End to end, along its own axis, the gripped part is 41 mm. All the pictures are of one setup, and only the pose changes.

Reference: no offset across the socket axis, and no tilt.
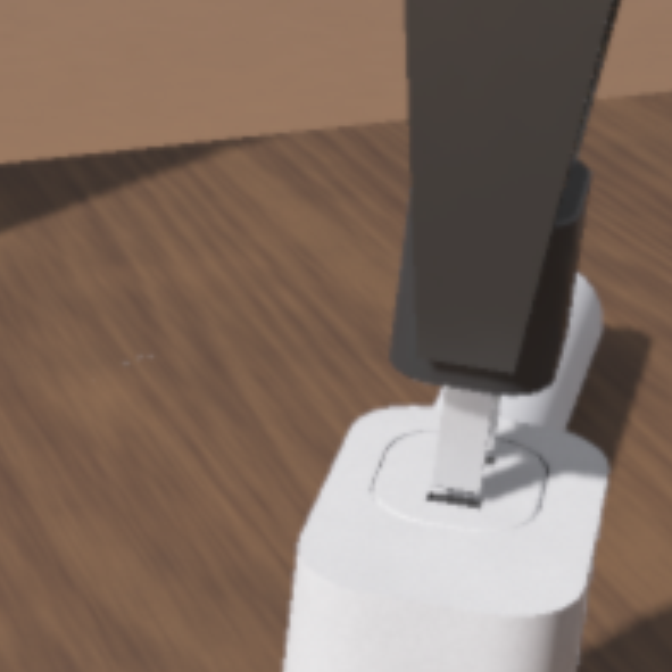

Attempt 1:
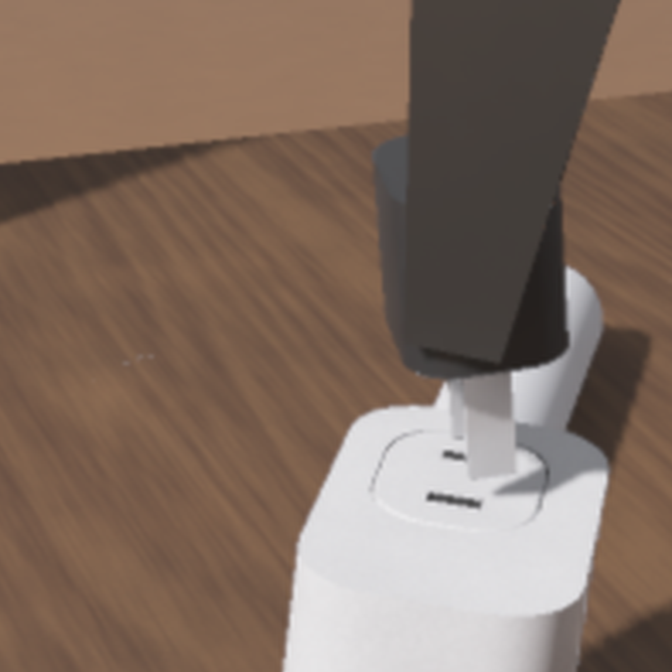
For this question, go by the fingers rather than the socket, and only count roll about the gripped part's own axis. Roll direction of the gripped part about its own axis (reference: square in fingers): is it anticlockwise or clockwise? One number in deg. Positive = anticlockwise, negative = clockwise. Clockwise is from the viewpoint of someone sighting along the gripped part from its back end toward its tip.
19

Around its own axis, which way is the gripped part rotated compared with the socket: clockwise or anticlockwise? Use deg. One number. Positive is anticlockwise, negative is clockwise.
19

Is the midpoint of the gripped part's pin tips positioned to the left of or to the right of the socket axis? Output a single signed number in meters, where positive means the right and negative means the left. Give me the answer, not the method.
0.0024

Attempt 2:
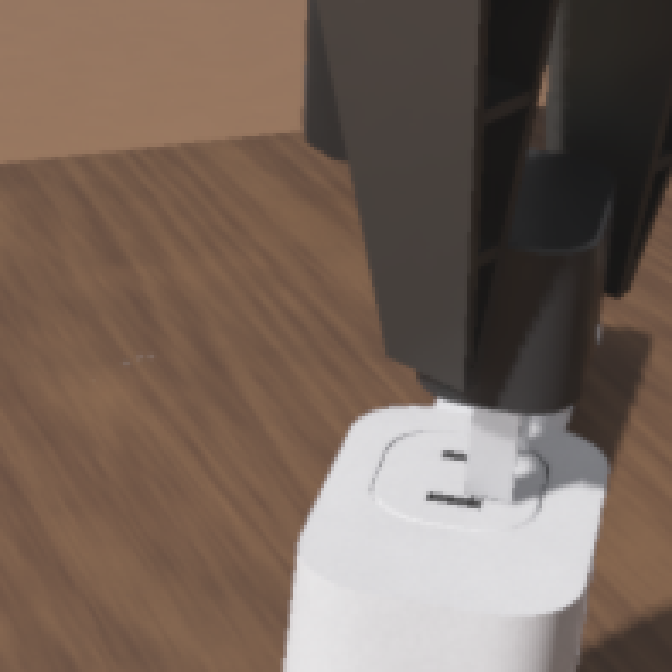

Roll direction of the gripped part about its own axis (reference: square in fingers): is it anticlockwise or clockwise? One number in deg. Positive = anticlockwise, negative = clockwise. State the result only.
27

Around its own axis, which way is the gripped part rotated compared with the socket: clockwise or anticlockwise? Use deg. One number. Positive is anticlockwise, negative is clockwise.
-1

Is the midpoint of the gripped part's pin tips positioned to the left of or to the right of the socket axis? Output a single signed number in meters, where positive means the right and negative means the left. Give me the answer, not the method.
0.0044

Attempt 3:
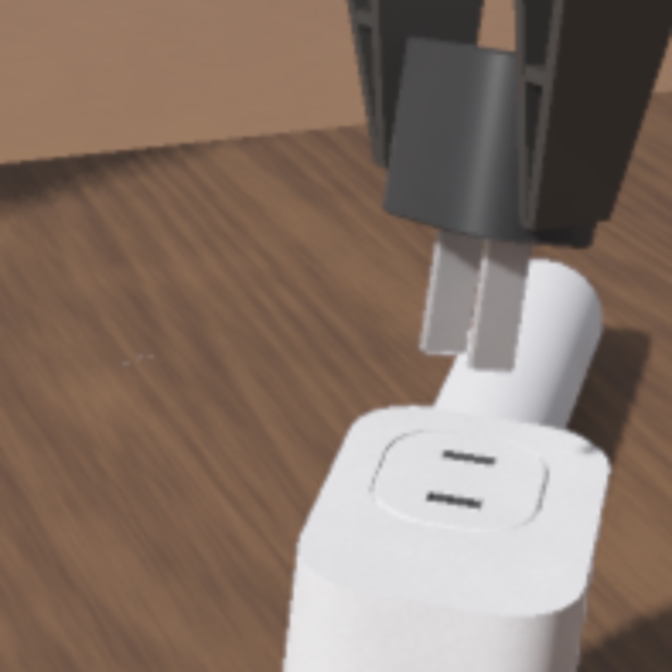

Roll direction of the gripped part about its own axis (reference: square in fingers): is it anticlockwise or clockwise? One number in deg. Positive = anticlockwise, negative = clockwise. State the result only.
-7

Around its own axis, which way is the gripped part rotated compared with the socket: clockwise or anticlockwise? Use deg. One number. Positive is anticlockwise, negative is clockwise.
35

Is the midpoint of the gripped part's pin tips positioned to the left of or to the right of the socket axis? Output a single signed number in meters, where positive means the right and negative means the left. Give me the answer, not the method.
-0.0016

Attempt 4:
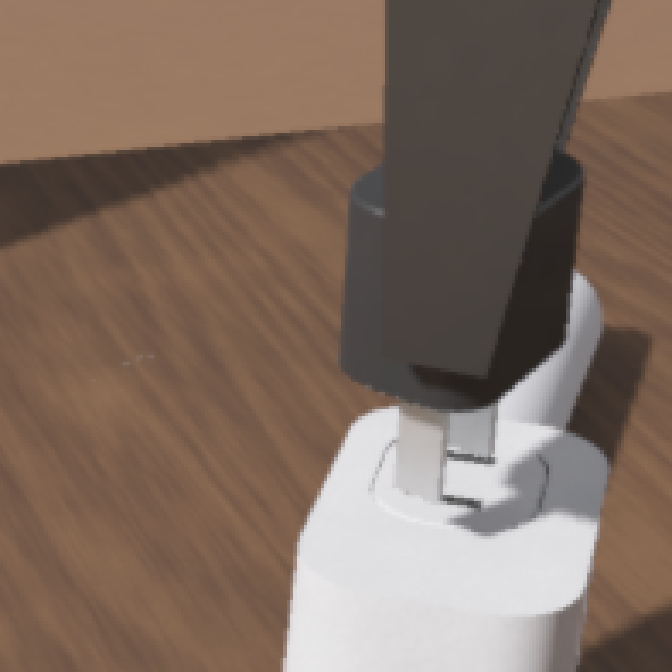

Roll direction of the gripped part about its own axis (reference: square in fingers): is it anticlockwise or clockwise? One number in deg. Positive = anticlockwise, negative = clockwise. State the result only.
-21

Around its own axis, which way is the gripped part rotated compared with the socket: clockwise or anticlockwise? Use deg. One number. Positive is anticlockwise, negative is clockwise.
-21

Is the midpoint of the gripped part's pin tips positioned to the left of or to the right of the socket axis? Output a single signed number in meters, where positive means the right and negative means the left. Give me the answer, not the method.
-0.0024

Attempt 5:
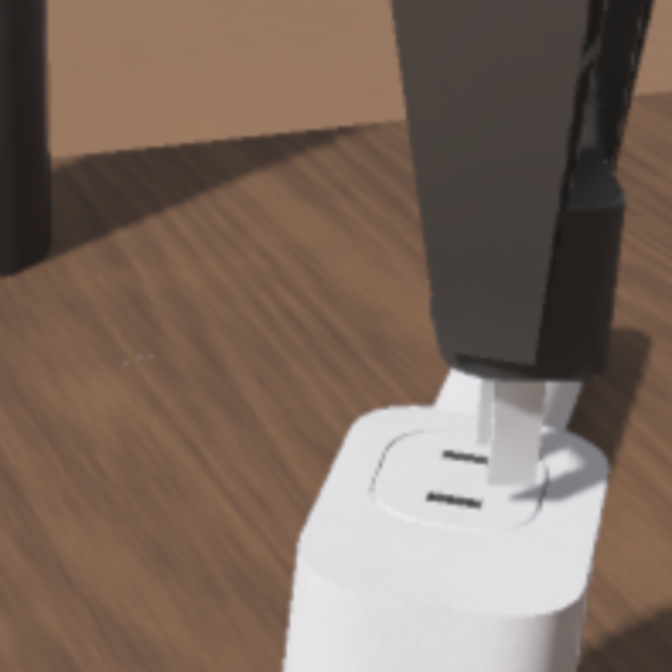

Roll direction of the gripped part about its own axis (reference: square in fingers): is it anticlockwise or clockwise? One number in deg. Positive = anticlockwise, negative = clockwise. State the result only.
21

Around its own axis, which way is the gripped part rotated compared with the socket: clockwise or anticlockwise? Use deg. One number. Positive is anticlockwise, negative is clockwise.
15

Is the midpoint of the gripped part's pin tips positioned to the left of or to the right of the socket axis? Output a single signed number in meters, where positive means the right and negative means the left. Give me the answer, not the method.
0.0053

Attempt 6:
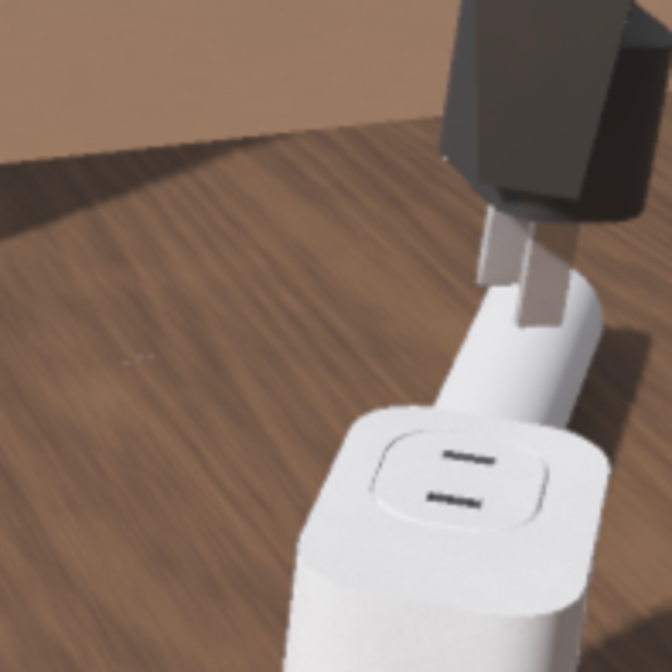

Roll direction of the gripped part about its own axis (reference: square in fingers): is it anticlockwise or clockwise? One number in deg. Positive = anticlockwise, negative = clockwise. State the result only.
30

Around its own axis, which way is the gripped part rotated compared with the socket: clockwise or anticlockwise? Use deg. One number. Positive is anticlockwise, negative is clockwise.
30

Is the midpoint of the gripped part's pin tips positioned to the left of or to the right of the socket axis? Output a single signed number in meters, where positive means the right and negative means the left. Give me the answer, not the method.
0.0042

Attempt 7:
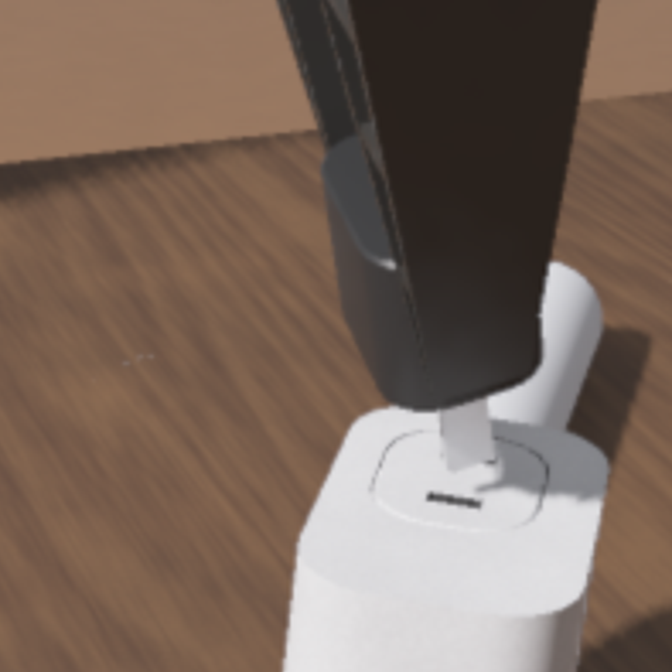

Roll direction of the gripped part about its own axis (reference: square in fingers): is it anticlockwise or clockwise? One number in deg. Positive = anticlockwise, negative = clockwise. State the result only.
0

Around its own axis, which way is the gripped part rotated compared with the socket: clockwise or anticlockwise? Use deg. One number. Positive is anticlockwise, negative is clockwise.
28

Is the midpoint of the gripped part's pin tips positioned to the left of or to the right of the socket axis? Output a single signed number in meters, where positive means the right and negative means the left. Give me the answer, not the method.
-0.0018
